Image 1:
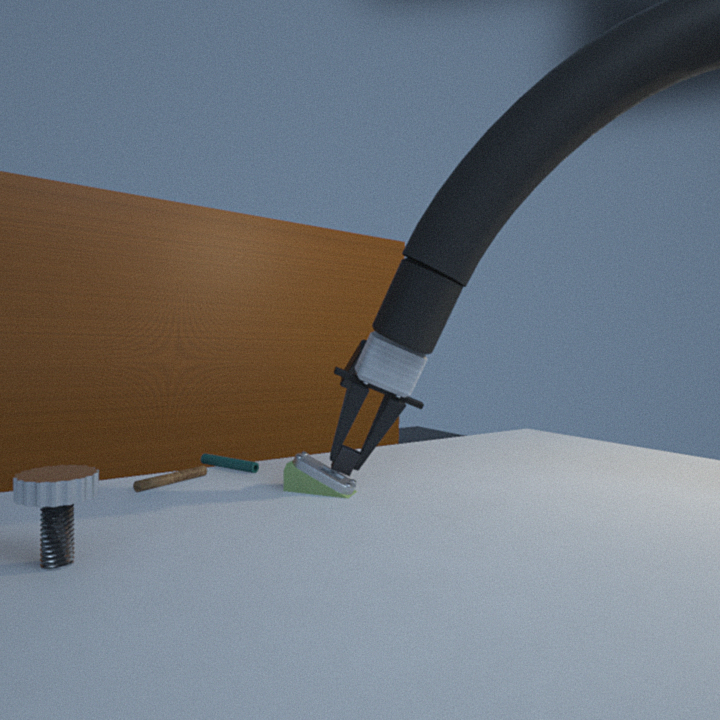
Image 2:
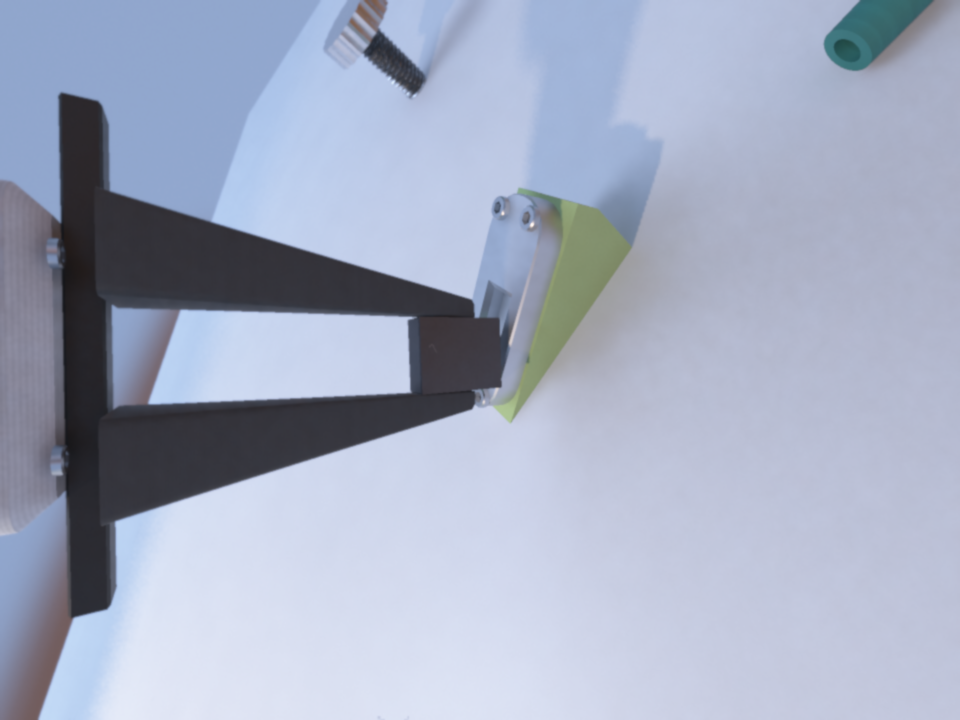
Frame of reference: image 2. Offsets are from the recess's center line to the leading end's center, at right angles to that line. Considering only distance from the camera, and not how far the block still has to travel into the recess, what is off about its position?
It is too close to the camera

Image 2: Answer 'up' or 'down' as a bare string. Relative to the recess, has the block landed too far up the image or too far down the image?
down

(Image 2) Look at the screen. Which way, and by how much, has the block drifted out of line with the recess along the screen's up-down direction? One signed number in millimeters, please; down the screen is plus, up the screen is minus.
+8 mm

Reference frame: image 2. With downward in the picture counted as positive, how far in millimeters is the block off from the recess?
+8 mm

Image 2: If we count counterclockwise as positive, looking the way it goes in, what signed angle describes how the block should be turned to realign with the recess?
-26.0°

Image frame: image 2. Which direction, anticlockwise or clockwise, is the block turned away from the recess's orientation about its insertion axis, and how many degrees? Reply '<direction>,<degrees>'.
anticlockwise,26.0

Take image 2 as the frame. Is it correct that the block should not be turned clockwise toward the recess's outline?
No

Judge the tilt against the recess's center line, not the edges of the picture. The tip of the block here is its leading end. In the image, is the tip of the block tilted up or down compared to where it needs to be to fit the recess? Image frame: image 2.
up

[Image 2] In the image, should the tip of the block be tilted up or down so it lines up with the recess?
down

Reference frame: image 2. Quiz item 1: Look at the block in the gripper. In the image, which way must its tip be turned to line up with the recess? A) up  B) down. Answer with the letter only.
B

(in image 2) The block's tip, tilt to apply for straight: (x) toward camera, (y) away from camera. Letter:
y

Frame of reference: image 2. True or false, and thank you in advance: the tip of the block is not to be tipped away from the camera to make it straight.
False
